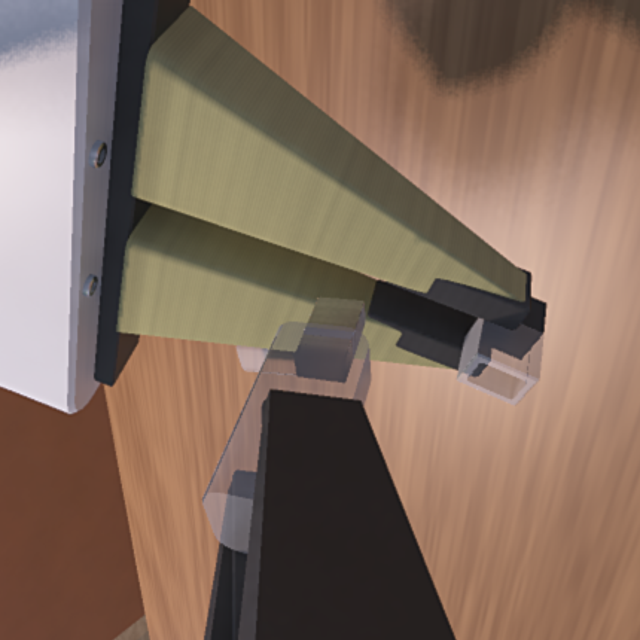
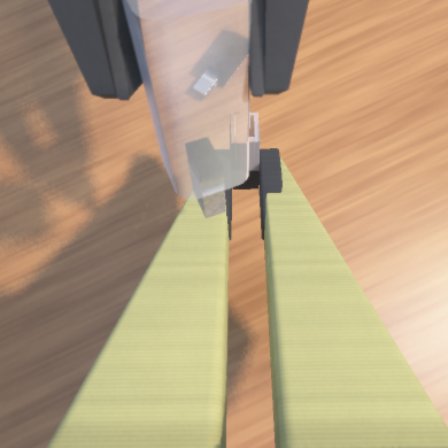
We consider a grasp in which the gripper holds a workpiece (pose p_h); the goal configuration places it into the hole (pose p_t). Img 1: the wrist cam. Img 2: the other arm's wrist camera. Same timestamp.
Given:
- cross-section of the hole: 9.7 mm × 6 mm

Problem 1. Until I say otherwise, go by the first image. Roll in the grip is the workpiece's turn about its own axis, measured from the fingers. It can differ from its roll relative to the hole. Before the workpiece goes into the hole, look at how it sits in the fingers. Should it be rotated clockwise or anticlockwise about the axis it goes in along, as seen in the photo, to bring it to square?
It should be rotated clockwise.
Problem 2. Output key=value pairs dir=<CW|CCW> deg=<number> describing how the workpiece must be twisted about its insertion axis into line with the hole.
dir=CW deg=23
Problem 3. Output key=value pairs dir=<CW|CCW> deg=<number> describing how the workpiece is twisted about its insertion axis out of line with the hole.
dir=CCW deg=23
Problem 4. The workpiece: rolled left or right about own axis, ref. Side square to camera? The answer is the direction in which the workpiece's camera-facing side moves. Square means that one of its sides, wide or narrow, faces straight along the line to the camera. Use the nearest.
Left
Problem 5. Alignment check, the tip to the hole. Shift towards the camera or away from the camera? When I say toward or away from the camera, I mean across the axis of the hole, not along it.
Away
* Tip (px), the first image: [342, 308]
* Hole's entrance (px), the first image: [496, 381]
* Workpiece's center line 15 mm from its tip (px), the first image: [320, 366]
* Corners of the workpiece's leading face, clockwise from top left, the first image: [319, 297], [363, 300], [365, 320], [321, 316]
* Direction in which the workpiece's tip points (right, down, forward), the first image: [0.33, -0.69, 0.64]
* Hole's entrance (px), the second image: [244, 125]
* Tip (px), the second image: [209, 201]
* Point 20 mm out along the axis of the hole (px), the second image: [243, 69]
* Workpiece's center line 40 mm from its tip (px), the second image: [189, 38]
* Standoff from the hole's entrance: 7.8 mm
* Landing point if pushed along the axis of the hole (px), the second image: [212, 219]
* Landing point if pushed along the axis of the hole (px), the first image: [352, 283]
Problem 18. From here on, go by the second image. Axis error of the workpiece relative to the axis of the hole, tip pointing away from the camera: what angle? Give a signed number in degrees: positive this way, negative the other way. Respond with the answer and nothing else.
-1
